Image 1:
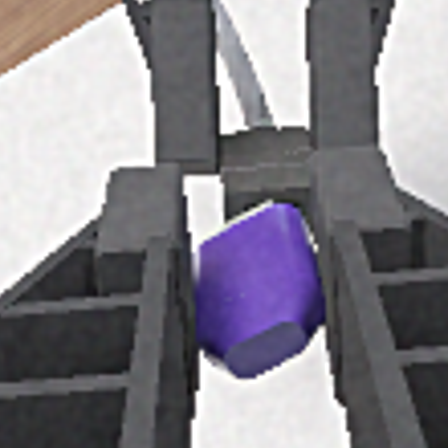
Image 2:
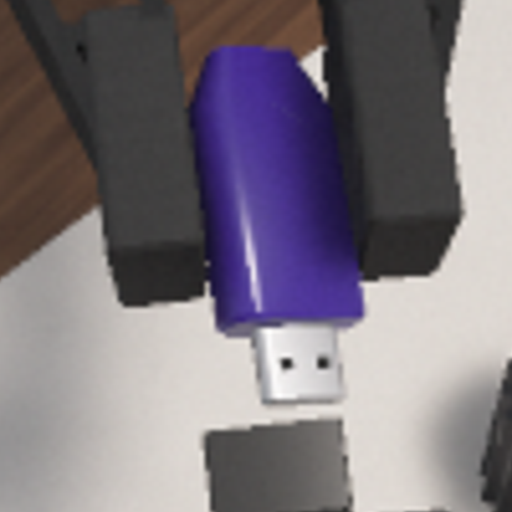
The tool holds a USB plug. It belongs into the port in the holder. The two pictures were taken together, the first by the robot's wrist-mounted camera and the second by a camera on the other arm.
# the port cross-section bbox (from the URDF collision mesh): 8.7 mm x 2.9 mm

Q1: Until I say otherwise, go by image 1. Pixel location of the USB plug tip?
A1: [247, 222]

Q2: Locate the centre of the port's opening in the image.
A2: [273, 214]

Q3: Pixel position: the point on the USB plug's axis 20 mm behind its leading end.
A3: [257, 293]

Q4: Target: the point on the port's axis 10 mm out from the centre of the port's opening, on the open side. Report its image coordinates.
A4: [278, 246]

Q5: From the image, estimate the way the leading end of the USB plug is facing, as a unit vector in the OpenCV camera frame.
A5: [-0.01, -0.44, 0.90]

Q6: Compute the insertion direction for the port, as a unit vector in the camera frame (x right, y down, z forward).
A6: [0.01, -0.44, 0.90]

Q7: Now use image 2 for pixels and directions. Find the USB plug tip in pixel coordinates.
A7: [304, 403]

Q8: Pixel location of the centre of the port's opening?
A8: [271, 429]

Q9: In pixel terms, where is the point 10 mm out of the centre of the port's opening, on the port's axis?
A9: [257, 320]

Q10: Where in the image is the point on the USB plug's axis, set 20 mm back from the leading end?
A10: [270, 189]

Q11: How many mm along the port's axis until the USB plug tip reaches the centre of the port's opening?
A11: 2 mm

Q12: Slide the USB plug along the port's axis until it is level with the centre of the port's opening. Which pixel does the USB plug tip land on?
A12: [307, 425]

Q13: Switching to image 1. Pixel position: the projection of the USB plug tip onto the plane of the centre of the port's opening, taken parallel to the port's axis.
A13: [247, 216]

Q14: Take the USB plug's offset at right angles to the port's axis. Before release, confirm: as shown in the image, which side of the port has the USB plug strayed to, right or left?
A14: Left

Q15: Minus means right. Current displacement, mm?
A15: 3 mm

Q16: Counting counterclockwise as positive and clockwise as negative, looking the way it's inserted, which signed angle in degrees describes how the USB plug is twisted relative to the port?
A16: 24°

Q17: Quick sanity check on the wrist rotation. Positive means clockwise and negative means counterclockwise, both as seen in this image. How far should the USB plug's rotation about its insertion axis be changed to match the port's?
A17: 24°

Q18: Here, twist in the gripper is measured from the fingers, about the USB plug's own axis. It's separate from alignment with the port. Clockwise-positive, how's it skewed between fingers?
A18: -24°

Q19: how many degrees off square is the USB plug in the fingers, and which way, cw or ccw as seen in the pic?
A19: 24° ccw

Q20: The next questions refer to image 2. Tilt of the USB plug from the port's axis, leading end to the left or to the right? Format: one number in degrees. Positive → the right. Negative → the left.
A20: +1
